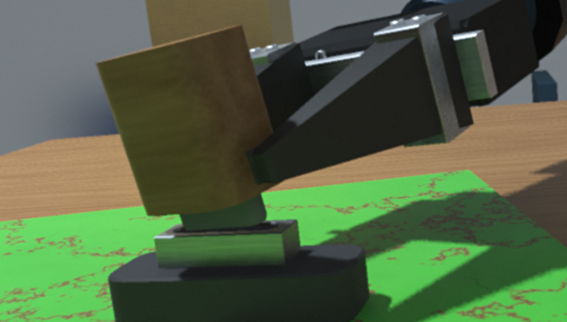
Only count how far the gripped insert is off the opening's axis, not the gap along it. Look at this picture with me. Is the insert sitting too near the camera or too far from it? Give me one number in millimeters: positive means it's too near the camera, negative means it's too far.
+8.3 mm
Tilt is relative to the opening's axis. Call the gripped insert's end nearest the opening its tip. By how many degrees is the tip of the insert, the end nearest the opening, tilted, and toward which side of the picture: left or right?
9° to the right
